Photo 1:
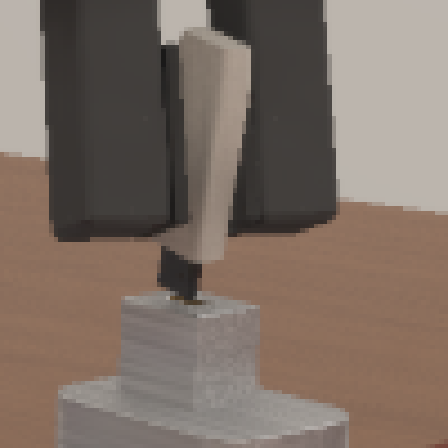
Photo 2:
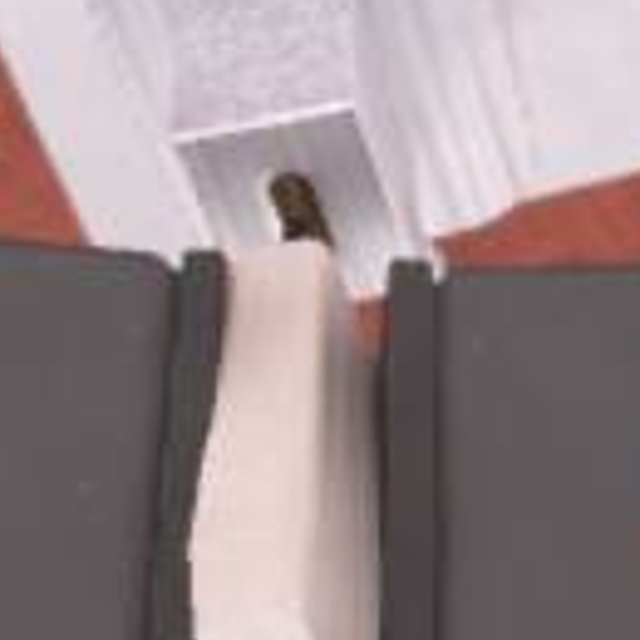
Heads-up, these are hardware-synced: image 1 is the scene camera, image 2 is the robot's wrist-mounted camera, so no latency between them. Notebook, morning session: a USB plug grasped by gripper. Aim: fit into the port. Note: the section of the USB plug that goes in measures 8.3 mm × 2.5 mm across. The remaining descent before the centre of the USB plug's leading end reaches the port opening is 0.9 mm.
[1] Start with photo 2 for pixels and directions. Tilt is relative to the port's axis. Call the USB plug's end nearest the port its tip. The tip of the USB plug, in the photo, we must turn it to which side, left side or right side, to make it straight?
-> left

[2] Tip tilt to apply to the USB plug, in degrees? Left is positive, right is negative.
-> +3°

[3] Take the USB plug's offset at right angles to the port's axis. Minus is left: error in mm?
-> 0.7 mm

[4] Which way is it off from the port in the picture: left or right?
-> Right

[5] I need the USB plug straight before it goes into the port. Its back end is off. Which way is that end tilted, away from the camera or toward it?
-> Toward the camera.

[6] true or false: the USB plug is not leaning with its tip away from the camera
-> false

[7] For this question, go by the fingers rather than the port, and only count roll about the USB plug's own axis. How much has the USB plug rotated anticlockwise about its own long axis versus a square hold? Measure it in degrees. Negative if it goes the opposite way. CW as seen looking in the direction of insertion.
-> 19

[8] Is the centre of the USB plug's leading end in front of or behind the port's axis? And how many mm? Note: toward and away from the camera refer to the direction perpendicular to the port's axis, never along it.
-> Behind, 3.5 mm

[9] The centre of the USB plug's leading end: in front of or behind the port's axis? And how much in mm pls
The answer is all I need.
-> Behind, 3.5 mm

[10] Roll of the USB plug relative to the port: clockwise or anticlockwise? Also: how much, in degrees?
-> Anticlockwise, 1°

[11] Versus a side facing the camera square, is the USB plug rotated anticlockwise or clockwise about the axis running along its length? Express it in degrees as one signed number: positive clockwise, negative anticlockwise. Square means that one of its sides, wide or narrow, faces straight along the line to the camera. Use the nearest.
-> -20

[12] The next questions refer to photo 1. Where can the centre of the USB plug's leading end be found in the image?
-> (176, 291)

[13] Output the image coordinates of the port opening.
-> (190, 301)

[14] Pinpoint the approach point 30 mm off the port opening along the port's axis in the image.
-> (195, 103)

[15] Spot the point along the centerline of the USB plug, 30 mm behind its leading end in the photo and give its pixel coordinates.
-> (206, 102)

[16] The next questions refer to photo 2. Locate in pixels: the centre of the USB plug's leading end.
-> (314, 264)

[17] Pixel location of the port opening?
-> (302, 219)

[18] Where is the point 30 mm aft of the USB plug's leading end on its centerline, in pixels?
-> (290, 561)

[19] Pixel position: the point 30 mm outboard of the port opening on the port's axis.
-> (310, 575)

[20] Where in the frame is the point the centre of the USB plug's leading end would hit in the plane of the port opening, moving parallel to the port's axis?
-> (314, 256)

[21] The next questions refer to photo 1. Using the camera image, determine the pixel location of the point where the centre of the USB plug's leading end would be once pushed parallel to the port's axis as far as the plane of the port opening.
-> (176, 297)
